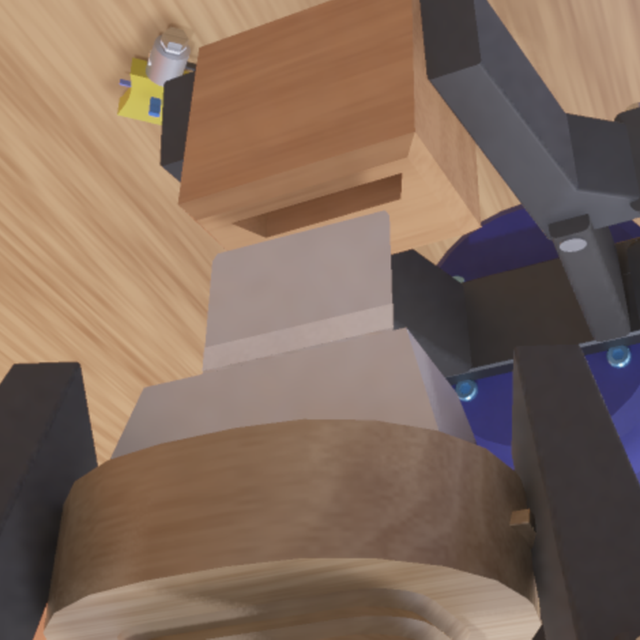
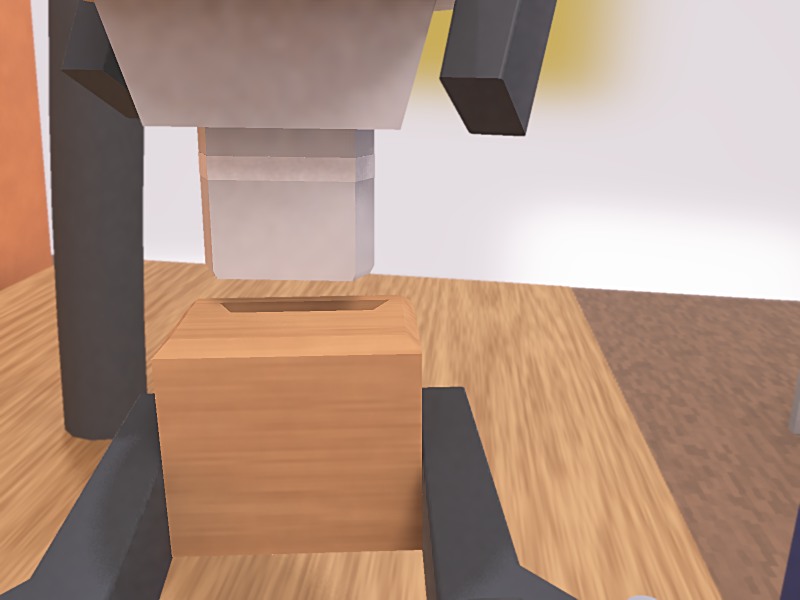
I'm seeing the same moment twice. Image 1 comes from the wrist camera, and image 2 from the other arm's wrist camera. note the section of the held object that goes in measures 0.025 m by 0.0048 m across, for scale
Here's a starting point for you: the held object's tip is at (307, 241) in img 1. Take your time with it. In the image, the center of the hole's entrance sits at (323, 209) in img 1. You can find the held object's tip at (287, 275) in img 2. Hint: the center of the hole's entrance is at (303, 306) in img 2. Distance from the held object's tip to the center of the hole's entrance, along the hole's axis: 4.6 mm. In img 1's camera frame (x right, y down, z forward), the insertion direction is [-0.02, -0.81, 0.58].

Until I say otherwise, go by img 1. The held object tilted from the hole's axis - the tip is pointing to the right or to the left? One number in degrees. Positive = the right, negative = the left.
-1
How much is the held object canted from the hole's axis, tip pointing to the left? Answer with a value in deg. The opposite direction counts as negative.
1
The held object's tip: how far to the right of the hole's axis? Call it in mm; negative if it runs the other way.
-1.9
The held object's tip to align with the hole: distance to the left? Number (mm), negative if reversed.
-1.9
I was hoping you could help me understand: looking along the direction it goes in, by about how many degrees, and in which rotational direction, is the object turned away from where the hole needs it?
3° clockwise
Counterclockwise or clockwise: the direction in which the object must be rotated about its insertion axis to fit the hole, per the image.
counterclockwise
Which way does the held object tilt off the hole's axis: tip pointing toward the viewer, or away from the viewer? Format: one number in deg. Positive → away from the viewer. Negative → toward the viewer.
1
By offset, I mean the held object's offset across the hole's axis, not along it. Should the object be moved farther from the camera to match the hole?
No
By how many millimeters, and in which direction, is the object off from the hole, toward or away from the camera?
1.0 mm away from the camera
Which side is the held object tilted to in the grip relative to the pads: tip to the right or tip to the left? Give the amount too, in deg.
0°
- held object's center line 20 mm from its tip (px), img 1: (303, 378)
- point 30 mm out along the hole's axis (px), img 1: (315, 416)
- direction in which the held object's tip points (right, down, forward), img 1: [-0.04, -0.81, 0.59]
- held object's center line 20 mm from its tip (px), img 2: (282, 135)
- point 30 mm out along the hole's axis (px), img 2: (293, 94)
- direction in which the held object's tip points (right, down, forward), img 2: [-0.01, 0.96, 0.29]
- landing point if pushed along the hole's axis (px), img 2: (288, 306)
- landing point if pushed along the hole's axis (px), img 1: (308, 213)
